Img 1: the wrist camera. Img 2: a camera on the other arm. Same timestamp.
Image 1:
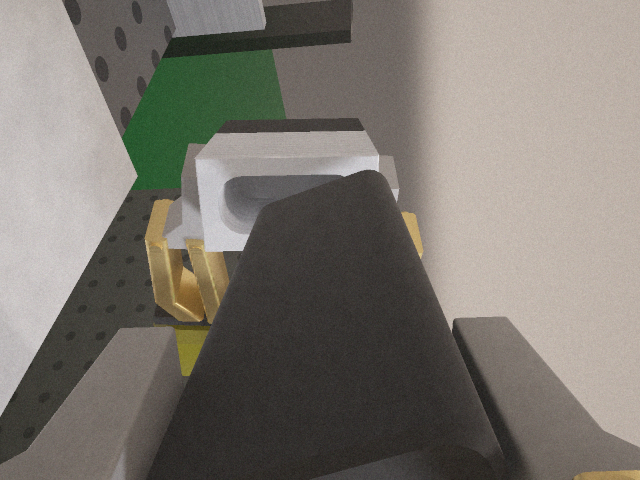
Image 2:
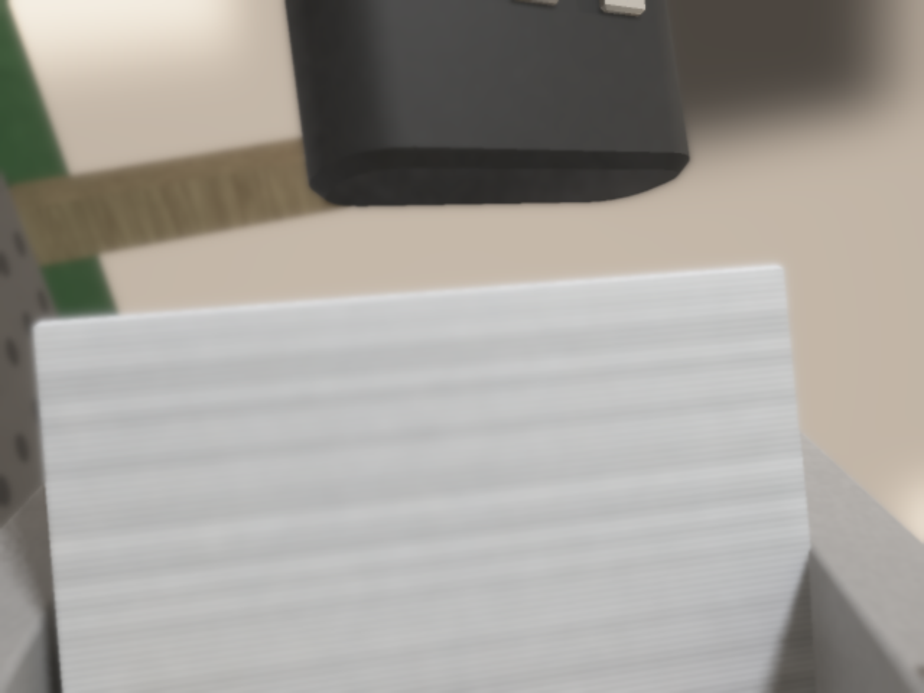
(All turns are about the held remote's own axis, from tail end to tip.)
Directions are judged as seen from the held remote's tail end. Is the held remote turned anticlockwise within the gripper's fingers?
yes
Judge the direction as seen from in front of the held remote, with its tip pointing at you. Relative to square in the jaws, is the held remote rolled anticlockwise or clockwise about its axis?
clockwise
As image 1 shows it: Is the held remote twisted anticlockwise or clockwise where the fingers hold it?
anticlockwise
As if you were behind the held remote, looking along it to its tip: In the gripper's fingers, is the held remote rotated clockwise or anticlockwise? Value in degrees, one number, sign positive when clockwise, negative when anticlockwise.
-19
